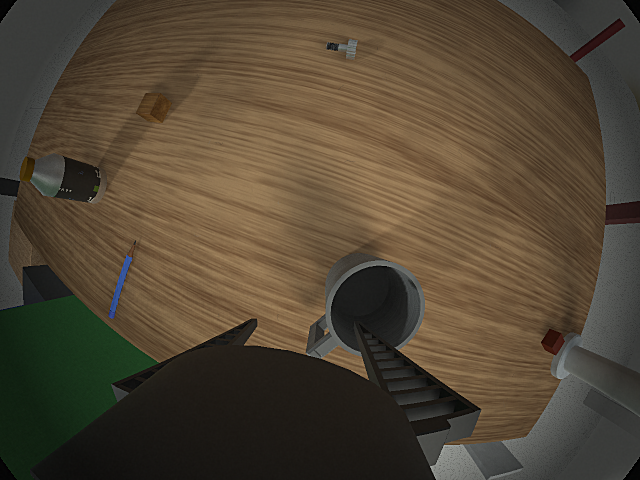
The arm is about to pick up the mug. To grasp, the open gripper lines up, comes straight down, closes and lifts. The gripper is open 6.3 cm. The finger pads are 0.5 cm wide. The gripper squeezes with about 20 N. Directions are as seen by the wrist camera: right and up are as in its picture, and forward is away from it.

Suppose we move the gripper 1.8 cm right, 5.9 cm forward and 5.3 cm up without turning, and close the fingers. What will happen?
The fingers miss it, and close on air.

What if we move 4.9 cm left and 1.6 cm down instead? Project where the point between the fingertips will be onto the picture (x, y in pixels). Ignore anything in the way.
(233, 342)

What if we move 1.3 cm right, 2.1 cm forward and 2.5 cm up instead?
(325, 281)
